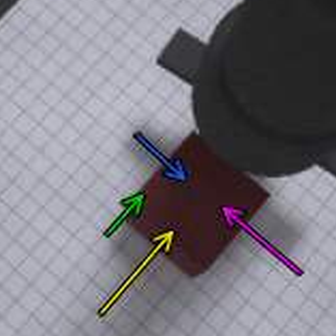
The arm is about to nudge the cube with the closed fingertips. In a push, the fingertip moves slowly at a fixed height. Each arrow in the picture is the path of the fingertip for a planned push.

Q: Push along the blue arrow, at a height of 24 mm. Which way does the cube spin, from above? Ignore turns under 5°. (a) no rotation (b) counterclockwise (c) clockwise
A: c
